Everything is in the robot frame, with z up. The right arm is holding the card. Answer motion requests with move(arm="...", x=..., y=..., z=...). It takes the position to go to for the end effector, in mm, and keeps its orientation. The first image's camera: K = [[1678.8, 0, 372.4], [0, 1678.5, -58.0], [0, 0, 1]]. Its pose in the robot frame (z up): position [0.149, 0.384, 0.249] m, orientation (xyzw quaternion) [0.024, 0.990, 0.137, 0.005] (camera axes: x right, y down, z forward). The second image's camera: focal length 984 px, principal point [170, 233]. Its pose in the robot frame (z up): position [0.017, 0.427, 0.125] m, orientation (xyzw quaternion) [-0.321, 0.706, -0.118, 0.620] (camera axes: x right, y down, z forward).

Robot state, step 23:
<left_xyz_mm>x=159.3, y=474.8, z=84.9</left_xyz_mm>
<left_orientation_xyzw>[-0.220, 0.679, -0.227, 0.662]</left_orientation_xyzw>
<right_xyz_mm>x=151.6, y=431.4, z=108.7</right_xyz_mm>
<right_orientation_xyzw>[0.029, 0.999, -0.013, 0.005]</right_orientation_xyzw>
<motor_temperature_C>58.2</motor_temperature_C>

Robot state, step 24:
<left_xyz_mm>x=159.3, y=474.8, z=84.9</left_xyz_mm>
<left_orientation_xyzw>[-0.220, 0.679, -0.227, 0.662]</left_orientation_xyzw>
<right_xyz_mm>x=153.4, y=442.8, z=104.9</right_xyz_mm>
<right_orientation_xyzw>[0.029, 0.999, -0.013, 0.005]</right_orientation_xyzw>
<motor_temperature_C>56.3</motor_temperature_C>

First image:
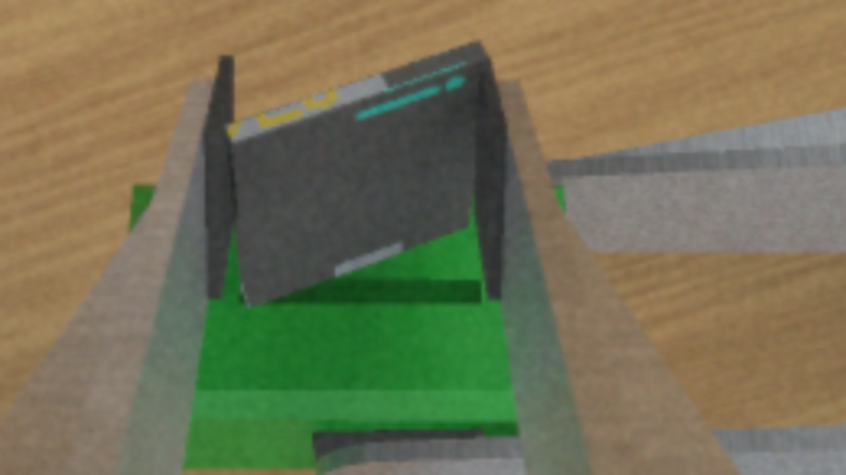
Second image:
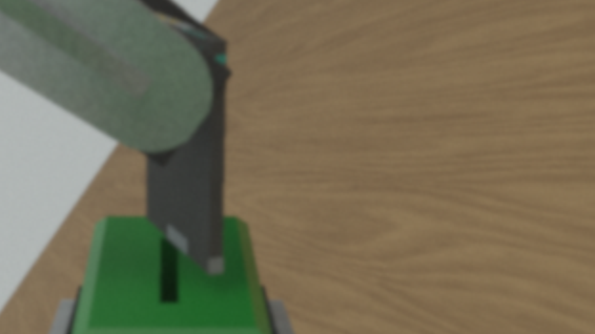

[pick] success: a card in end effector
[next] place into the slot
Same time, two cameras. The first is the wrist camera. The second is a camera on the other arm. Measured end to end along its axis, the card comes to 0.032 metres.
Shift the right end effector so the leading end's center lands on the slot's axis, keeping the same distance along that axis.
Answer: move(arm="right", x=153.0, y=443.9, z=106.4)
